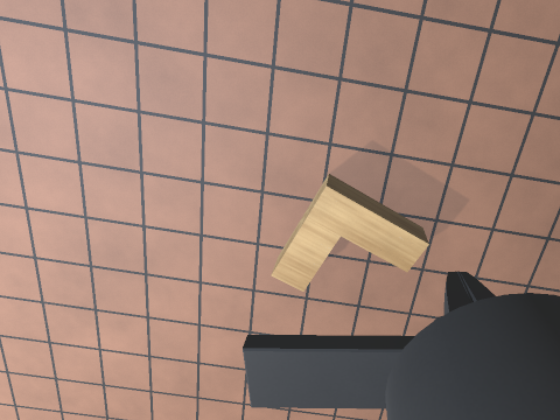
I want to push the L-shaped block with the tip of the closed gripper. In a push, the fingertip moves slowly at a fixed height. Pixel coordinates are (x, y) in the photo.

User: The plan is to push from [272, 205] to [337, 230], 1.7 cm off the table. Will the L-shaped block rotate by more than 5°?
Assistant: No.
